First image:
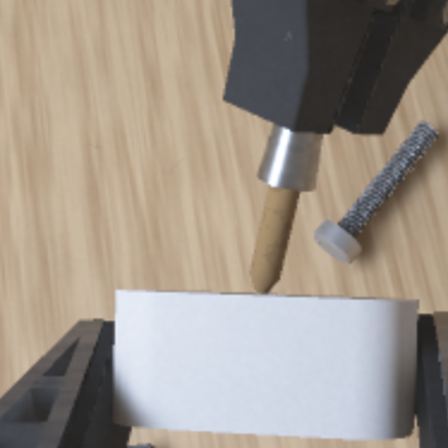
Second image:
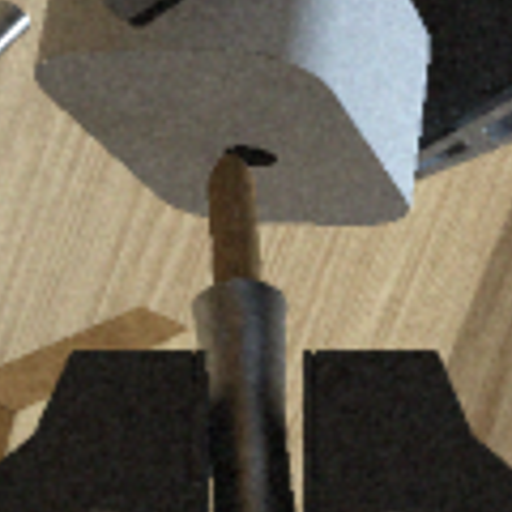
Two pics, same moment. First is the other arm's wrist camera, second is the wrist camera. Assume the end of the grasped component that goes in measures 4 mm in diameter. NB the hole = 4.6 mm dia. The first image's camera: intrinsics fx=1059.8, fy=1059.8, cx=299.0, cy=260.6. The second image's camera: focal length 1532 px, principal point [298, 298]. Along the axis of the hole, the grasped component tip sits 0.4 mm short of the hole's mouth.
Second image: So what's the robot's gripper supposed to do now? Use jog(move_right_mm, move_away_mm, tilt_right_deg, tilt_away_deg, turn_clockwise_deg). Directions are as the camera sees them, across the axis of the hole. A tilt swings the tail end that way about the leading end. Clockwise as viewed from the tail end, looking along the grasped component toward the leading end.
jog(1.7, -0.9, -10, 19, 0)
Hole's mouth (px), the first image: [259, 294]
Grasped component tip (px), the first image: [261, 290]
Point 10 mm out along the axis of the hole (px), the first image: [262, 215]
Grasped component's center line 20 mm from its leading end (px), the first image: [295, 140]
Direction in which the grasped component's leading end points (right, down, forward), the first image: [-0.22, 0.93, 0.29]
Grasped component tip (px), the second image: [229, 161]
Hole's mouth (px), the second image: [250, 156]
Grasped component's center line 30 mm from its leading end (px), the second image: [251, 480]
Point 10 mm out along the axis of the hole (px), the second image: [233, 269]
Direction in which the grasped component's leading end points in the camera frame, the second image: [-0.08, -0.83, 0.55]
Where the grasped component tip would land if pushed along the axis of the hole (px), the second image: [230, 156]
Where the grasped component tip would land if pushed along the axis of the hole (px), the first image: [261, 294]
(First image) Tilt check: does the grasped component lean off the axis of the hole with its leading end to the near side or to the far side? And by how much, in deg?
Far side, 19.0°
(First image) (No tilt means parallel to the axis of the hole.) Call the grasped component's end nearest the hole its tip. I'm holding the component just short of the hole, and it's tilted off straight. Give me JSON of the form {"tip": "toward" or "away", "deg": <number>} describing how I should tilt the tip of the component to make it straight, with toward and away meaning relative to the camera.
{"tip": "toward", "deg": 19.0}
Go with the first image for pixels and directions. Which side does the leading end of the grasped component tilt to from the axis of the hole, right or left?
Left
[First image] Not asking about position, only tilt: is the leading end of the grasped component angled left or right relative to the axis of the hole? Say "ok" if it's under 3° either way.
Left
